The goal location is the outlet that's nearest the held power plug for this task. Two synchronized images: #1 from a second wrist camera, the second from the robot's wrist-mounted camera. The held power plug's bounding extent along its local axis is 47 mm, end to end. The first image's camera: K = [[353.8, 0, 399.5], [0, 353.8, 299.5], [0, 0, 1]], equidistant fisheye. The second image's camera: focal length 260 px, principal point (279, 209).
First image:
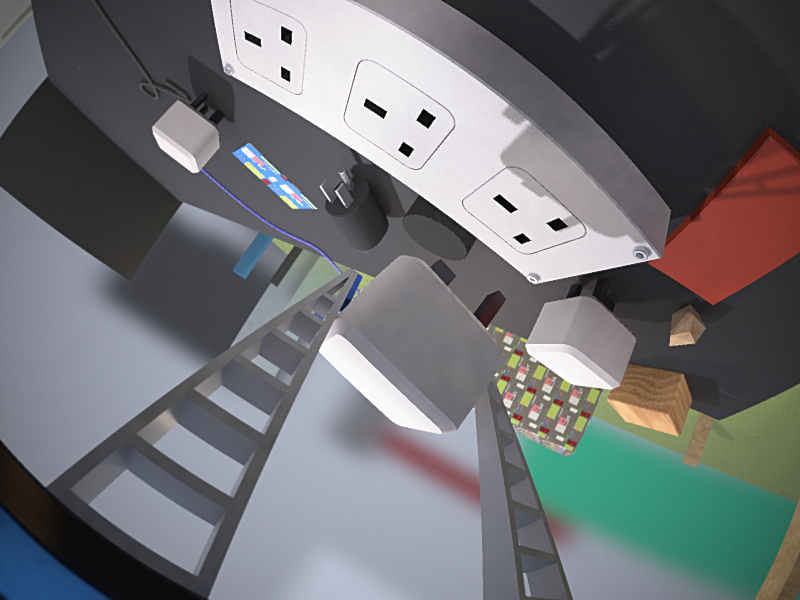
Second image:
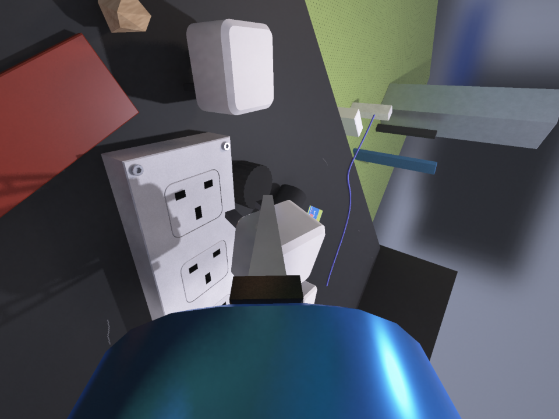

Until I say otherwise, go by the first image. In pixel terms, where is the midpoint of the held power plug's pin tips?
(460, 284)

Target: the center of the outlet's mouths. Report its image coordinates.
(520, 216)

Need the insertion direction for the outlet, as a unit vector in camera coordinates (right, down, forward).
[0.51, -0.83, 0.22]

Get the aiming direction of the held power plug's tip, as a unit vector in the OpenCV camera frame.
[0.61, -0.66, 0.44]

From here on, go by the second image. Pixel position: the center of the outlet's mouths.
(197, 202)

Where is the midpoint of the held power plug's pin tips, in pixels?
(243, 219)

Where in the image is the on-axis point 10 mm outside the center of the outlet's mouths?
(207, 206)

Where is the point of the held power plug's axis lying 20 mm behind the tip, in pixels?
(263, 238)

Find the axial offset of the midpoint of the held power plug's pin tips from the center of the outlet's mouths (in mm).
33 mm

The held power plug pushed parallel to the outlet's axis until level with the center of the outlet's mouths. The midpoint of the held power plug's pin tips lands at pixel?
(207, 205)

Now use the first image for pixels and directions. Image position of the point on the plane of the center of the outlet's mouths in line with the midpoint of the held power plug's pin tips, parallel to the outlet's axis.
(499, 214)

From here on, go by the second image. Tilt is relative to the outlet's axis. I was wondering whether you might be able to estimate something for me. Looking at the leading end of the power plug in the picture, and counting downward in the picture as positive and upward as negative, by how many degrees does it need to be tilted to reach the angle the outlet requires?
+17.2°

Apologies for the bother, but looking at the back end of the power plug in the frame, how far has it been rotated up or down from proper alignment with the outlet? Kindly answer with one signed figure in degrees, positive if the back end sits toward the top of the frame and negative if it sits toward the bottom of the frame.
-17.2°

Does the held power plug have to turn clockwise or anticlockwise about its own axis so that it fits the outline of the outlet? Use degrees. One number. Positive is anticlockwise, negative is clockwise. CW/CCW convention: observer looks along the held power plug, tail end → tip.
0.0

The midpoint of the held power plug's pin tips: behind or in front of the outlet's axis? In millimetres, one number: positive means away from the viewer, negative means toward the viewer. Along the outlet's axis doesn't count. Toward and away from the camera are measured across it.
9
